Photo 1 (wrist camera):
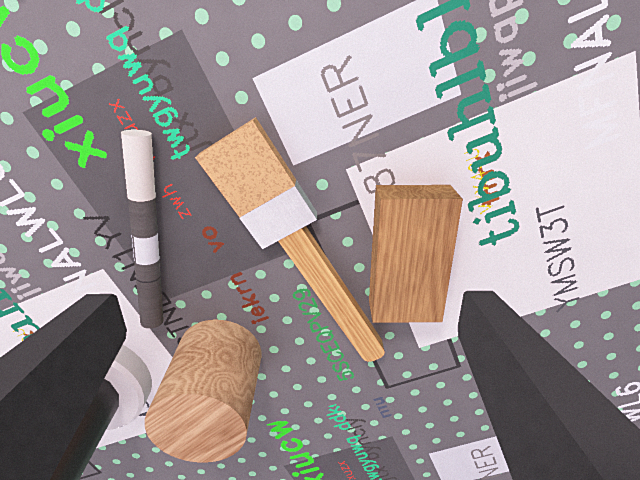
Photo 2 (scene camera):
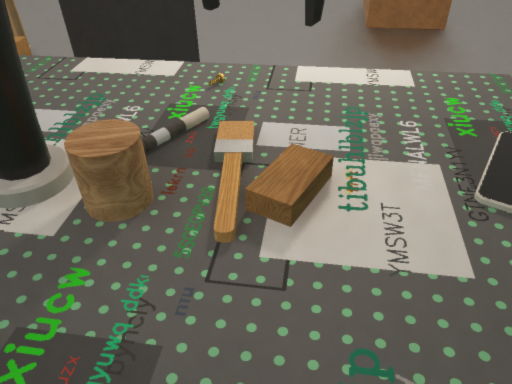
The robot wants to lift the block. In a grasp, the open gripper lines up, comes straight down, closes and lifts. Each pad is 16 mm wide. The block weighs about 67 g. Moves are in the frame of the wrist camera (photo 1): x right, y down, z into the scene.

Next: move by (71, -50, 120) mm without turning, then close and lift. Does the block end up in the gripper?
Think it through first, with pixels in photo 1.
Open fingertips: (337, 193) and (507, 191)
Their height above the table: 16 mm
Way in: clear.
The fingers overlap it by 9 mm from their tips.
Width at the pads: 47 mm
Once gripped, the pads press on it head-on.
Weight: about 67 g
Center of mass: (410, 256), 43 mm horizontally from the middle of where it's gripped
The pads can hold that.
Answer: Yes

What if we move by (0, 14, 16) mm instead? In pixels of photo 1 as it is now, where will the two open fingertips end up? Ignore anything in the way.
(145, 345) and (443, 343)

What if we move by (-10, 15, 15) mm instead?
(113, 349) and (414, 347)

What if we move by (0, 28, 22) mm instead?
(151, 380) and (438, 379)

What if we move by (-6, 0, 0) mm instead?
(102, 313) and (440, 310)

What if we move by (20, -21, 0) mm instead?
(189, 245) and (527, 242)

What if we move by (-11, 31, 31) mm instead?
(132, 379) and (402, 377)
